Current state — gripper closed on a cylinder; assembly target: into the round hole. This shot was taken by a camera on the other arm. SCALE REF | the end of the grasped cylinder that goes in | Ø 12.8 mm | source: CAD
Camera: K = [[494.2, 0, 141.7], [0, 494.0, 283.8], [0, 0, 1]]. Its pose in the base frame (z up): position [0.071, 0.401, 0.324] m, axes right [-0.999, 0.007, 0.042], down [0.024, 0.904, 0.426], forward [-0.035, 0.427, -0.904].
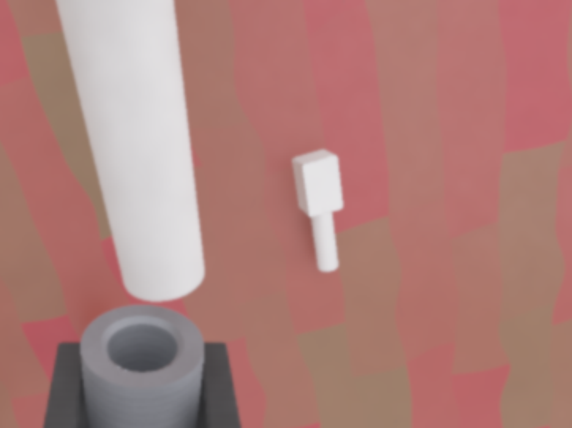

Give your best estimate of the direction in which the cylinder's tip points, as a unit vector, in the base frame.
[-0.17, 0.97, -0.20]

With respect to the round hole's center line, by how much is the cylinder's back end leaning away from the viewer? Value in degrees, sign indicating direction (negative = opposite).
-2

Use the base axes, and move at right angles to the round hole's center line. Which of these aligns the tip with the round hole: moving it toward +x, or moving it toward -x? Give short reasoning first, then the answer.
Move to the right ≈ -3.5 mm, along [-1.00, 0.01, 0.07]
Move away from the viewer ≈ 3.9 mm, along [-0.07, -0.17, -0.98]
x: -3.5 × -1.0 + 3.9 × -0.07 = 3.2 mm
Final answer: +x

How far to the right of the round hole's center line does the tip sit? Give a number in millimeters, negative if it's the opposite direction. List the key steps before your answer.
Tip at (163, 274), round hole at (142, 342)
Gap along the axis ≈ 17.9 mm
Pushed straight in, it lands at (161, 357)
Its miss has a component of 19.2 px to the right
Scale that way ≈ 5.47 px/mm
Offset = 19.2 / 5.47 = 3.5 mm
Final answer: 3.5

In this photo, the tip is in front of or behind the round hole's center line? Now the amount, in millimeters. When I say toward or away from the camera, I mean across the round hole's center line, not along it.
in front, 3.9 mm

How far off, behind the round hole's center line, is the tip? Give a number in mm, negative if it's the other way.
-3.9

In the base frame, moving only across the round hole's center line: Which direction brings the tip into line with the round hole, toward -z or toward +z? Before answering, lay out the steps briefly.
Move to the right ≈ -3.5 mm, along [-1.00, 0.01, 0.07]
Move away from the viewer ≈ 3.9 mm, along [-0.07, -0.17, -0.98]
z: -3.5 × 0.07 + 3.9 × -0.98 = -4.1 mm
Final answer: -z

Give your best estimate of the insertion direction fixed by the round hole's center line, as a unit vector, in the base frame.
[0.00, 0.98, -0.17]

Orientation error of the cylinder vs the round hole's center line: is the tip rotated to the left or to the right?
right

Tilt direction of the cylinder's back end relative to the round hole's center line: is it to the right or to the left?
left
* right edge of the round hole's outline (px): (178, 342)
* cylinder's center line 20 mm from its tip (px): (142, 156)
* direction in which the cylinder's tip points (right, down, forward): [0.17, 0.79, 0.60]
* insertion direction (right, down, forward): [0.00, 0.82, 0.58]
